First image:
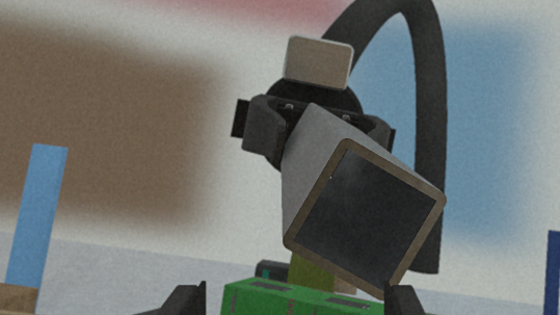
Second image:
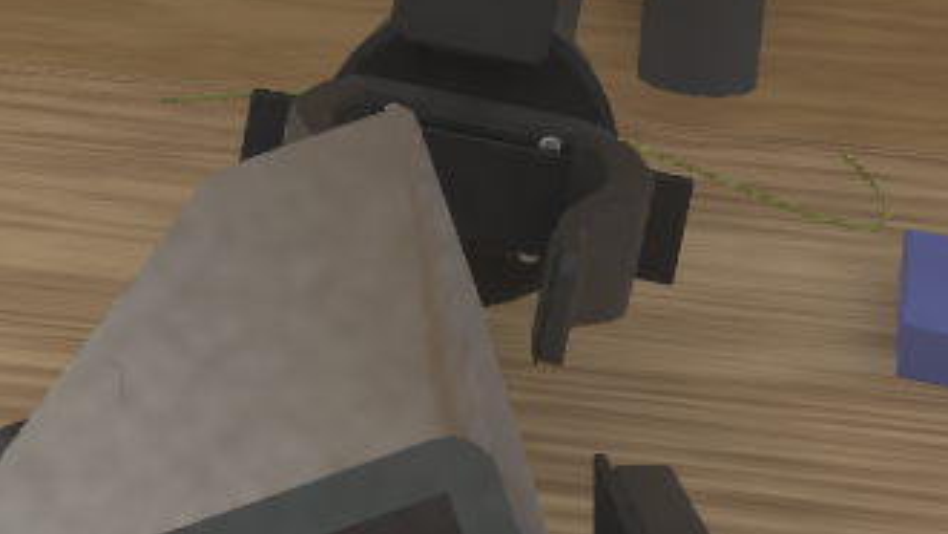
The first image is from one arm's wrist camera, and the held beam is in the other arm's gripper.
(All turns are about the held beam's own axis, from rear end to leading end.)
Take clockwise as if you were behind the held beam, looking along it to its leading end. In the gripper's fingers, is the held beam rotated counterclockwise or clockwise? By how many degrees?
Counterclockwise, 19 degrees
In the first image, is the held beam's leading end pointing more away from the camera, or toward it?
Toward
